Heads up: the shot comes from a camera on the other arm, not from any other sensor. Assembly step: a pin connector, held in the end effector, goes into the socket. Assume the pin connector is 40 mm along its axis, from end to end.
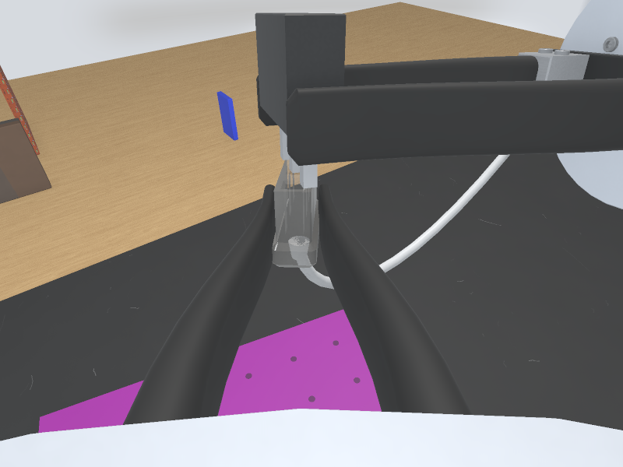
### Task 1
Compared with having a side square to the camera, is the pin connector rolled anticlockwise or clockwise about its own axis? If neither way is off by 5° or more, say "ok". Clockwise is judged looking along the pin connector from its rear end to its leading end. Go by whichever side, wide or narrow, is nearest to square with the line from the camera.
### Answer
Anticlockwise

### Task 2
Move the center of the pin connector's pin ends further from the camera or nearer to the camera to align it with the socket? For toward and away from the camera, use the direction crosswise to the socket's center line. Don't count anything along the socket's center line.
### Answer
Further

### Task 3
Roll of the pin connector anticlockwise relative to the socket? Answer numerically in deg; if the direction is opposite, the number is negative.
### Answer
19

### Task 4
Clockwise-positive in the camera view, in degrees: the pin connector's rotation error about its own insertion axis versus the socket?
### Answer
-19°
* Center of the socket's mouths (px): (297, 170)
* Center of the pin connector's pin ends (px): (297, 170)
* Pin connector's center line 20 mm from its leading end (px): (295, 97)
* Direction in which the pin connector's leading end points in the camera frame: [0.00, 0.89, 0.46]
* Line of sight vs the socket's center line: 71°
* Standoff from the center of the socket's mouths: 3.0 mm
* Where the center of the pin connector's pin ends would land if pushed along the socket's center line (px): (297, 180)
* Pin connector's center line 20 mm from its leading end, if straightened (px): (295, 97)
